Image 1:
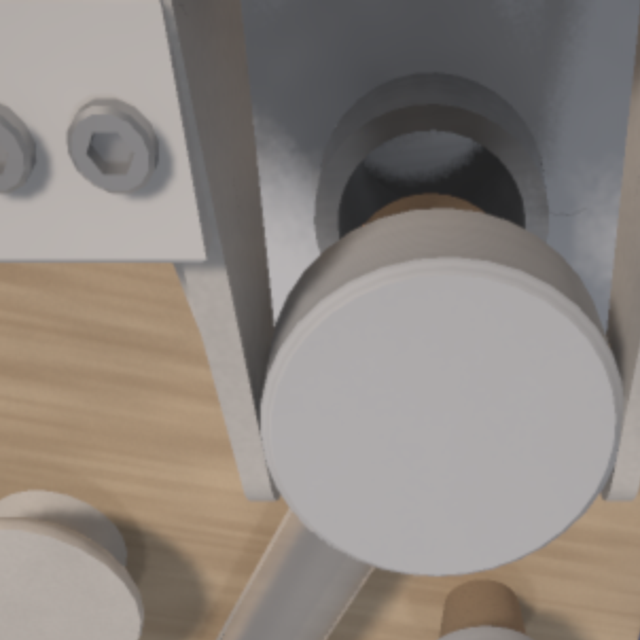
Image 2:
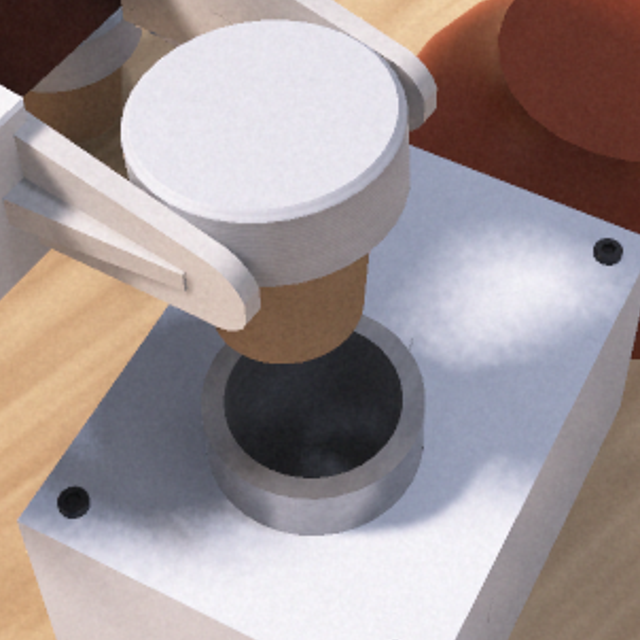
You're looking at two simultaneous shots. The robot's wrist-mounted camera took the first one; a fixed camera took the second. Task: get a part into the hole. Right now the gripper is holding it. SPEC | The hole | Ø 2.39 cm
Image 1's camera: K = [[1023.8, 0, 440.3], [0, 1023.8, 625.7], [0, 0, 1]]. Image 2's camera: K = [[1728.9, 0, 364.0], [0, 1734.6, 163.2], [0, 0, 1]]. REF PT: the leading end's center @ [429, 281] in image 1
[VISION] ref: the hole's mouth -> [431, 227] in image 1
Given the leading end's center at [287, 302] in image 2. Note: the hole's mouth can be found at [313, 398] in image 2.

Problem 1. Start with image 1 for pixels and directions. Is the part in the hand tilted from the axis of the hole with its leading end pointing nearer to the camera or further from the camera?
Further
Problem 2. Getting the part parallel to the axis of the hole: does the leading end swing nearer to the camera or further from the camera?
Nearer
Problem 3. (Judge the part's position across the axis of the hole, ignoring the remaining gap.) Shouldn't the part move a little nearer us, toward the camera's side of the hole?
No
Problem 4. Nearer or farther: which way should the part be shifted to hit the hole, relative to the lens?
Farther
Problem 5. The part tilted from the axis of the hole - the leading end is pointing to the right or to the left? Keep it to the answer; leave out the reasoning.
Left
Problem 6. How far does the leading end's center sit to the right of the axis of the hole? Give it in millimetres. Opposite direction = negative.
-0.1
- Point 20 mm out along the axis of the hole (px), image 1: [430, 309]
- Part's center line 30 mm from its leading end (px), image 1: [442, 421]
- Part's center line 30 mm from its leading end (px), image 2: [266, 132]
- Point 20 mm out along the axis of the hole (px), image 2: [309, 313]
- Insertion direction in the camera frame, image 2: [0.00, 0.63, 0.78]
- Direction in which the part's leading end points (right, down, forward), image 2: [0.05, 0.70, 0.72]
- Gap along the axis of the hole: 19.7 mm
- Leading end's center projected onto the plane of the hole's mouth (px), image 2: [293, 386]
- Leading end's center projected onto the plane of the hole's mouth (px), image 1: [431, 202]
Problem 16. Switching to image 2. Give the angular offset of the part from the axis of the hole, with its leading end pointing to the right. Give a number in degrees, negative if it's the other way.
2
